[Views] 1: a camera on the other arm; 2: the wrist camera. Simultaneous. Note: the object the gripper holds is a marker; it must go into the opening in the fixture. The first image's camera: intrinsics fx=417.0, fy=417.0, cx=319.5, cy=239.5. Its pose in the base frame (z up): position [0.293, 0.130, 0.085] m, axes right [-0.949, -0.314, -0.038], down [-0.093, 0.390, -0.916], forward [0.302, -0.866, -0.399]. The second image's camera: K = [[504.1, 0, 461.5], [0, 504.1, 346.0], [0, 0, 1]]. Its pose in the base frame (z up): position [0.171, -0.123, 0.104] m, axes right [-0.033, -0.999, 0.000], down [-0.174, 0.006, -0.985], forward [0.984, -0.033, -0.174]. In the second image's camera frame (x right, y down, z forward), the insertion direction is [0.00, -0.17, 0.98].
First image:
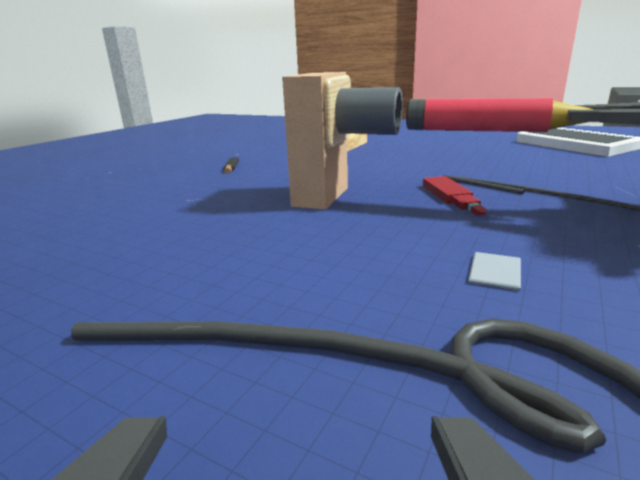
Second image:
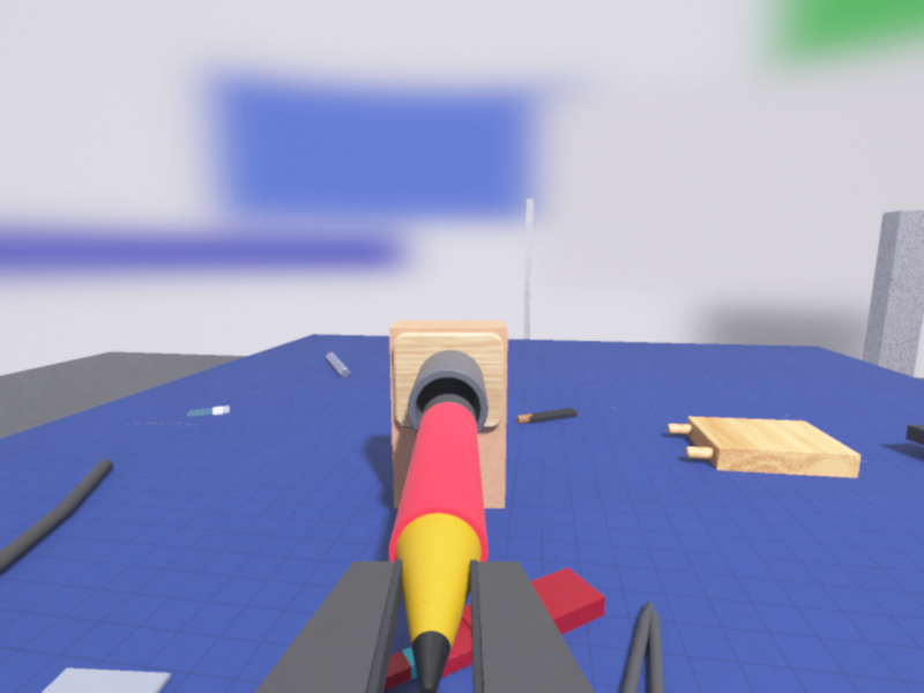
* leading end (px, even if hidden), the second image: (448, 419)
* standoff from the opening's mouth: 5.7 mm
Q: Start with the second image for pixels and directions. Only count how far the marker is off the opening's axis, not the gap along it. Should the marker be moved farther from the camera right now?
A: No
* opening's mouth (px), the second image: (447, 409)
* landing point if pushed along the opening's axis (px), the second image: (449, 414)
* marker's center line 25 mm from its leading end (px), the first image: (453, 114)
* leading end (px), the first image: (408, 114)
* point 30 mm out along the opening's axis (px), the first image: (452, 111)
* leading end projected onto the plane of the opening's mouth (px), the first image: (398, 114)
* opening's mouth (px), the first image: (398, 111)
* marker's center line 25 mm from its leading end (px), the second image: (446, 449)
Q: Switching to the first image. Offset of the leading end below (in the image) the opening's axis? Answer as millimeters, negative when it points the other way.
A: +1.7
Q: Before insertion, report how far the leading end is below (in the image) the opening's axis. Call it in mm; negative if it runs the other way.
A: +1.7
